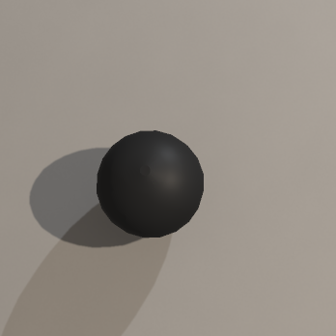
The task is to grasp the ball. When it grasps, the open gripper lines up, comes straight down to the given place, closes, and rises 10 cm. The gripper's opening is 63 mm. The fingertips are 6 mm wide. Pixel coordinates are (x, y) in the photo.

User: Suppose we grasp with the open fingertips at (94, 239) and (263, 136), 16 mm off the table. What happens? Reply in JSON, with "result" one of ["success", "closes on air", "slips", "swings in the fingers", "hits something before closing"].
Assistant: {"result": "success"}
